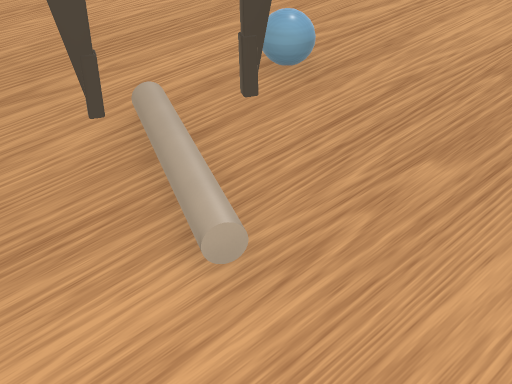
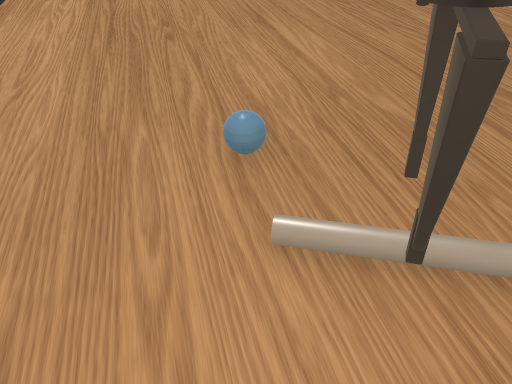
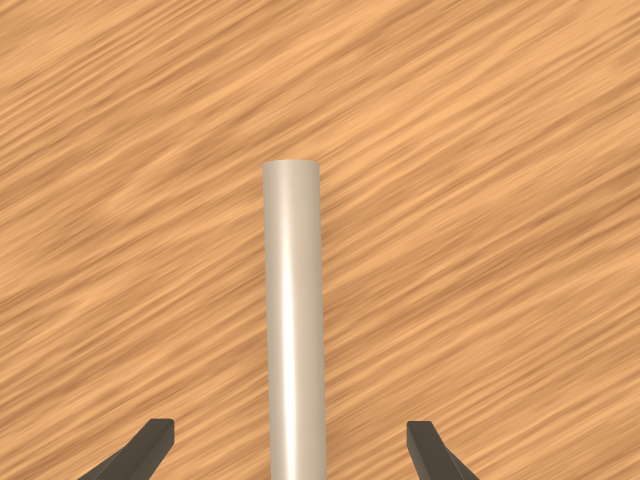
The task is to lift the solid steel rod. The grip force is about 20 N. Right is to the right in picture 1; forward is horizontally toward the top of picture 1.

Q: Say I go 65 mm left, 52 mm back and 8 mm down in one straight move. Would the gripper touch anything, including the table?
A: No.
